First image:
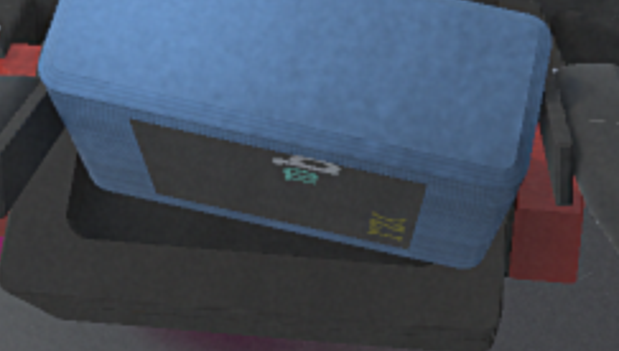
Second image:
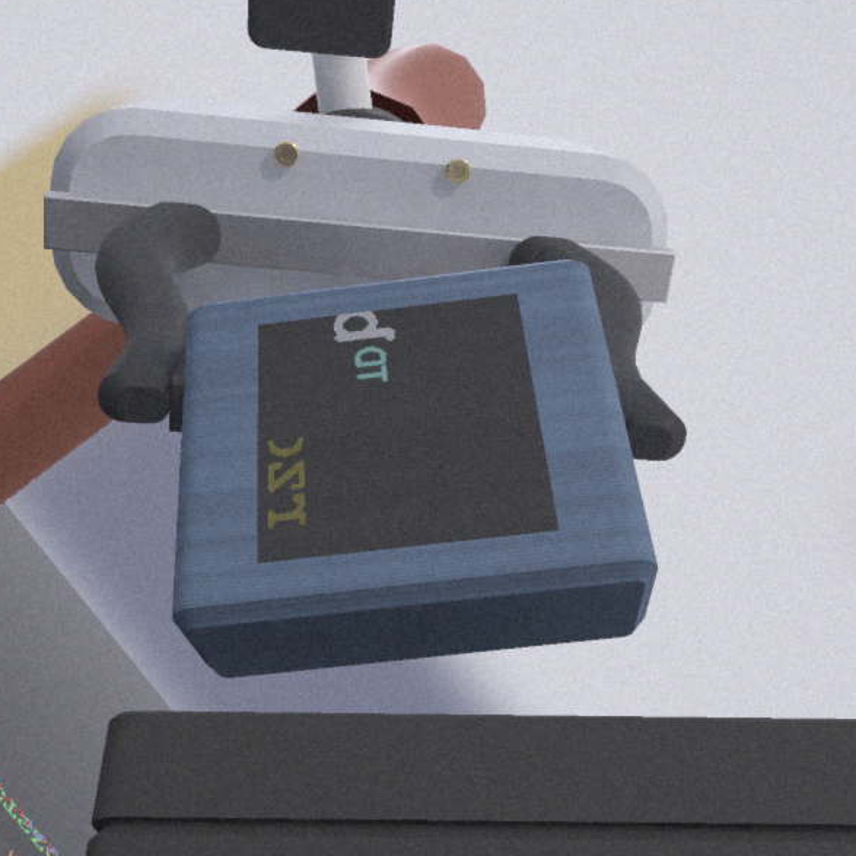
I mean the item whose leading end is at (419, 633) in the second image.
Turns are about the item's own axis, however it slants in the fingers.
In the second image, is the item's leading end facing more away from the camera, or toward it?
toward
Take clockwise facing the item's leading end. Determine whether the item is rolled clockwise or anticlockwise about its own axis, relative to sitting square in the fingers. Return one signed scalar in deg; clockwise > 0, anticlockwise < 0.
-13
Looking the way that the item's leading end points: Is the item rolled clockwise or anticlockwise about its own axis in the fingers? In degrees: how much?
13 degrees clockwise
